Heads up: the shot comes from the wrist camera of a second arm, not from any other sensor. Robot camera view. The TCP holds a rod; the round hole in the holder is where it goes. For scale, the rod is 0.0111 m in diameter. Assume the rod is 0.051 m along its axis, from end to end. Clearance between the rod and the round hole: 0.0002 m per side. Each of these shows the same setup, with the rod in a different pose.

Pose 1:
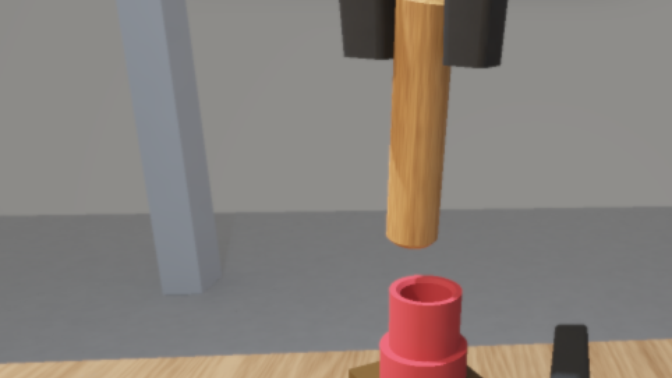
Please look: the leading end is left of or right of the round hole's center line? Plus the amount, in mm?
left, 3 mm
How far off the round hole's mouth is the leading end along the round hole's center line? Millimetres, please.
10 mm

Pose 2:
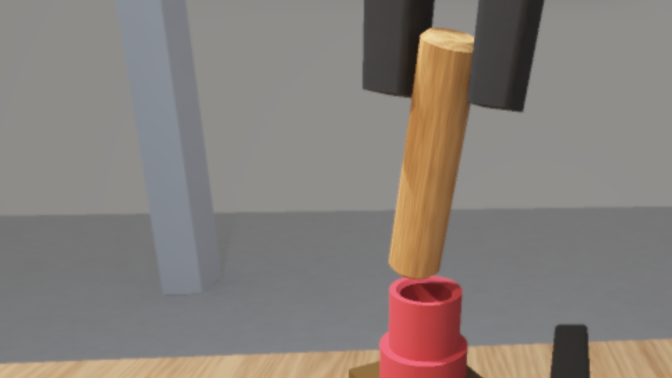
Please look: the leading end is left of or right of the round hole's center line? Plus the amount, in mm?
left, 3 mm
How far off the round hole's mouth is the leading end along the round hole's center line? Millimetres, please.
4 mm

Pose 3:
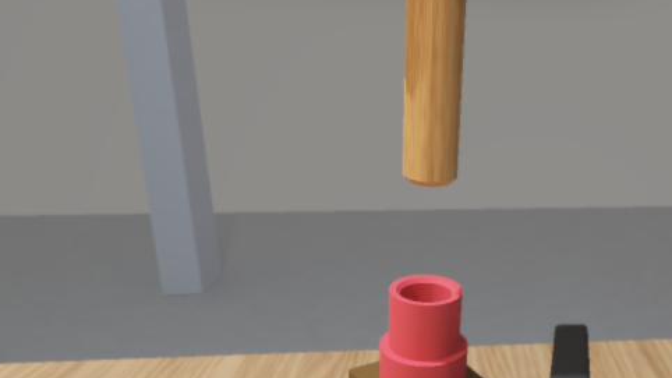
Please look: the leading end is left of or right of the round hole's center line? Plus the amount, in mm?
0 mm
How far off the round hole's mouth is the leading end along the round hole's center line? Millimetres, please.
25 mm

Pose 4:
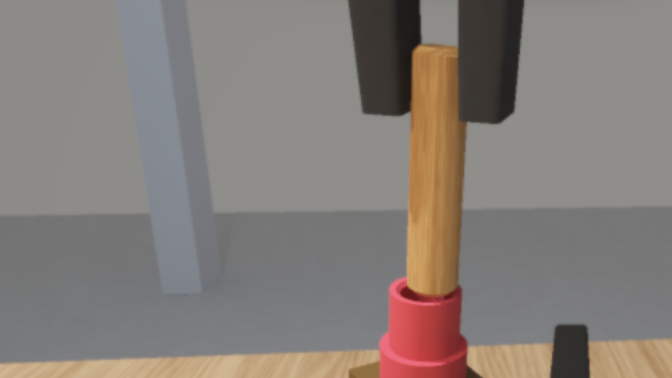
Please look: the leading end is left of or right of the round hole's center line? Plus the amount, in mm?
right, 1 mm
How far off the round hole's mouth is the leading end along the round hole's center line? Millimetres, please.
1 mm

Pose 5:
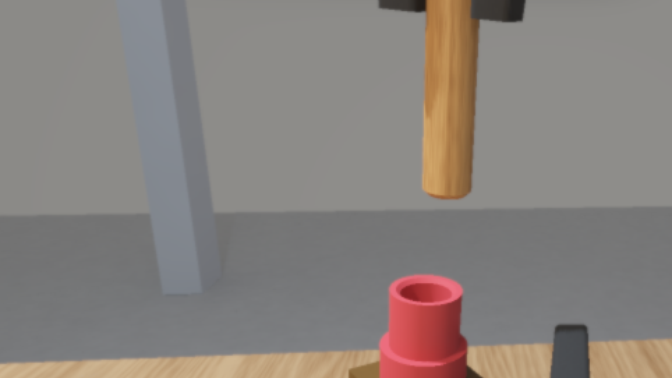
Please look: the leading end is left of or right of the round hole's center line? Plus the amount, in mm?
right, 4 mm
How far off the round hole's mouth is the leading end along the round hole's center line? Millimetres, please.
18 mm

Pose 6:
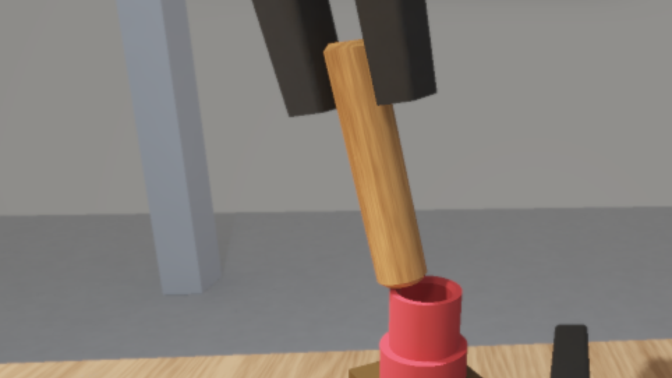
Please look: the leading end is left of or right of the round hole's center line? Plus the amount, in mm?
left, 5 mm
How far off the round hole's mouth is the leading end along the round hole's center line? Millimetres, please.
1 mm
